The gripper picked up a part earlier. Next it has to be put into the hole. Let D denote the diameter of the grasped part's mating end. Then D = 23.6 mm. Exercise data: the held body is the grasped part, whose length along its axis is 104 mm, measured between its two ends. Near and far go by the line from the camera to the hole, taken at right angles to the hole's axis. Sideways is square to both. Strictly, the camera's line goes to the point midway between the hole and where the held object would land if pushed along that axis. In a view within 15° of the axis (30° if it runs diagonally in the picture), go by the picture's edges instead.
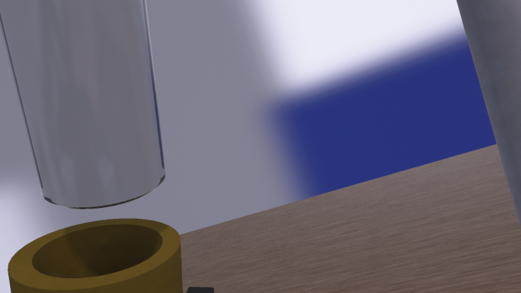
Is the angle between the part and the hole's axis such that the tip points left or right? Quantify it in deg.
Right, 4 degrees
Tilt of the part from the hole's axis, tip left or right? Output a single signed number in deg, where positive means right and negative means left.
4
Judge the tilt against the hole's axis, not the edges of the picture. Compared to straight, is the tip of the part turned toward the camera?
No
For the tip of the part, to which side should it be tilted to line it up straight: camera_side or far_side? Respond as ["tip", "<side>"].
["tip", "camera_side"]
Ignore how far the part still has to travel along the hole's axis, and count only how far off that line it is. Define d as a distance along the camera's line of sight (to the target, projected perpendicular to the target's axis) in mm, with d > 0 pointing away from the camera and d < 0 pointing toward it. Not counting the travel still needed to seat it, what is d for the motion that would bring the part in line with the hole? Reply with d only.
-3
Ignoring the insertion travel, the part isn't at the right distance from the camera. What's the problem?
It's too far from the camera.
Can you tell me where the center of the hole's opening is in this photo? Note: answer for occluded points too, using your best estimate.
[101, 247]
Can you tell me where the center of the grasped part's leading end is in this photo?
[107, 184]
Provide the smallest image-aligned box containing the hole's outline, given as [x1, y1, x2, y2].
[32, 224, 162, 278]
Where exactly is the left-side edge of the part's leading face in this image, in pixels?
[49, 193]
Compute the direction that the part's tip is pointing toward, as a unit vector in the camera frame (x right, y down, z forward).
[-0.01, 0.93, 0.37]
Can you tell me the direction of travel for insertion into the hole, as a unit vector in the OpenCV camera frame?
[-0.03, 0.97, 0.22]
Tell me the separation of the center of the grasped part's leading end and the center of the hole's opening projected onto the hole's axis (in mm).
13 mm
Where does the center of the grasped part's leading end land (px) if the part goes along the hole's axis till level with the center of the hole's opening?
[112, 239]
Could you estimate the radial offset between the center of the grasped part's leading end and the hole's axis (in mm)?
4 mm
